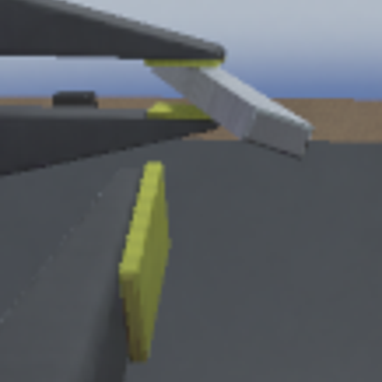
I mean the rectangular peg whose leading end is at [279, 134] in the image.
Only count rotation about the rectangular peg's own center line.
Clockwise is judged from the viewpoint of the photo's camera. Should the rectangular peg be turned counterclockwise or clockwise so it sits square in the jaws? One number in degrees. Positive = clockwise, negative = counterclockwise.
-23.5
